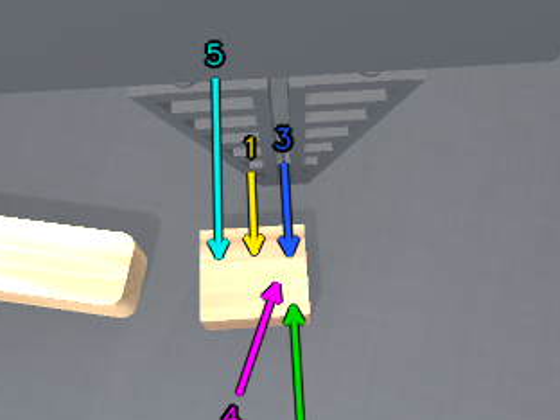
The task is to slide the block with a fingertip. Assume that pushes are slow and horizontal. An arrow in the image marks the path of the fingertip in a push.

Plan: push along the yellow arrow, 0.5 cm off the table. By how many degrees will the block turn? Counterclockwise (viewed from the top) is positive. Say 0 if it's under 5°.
0
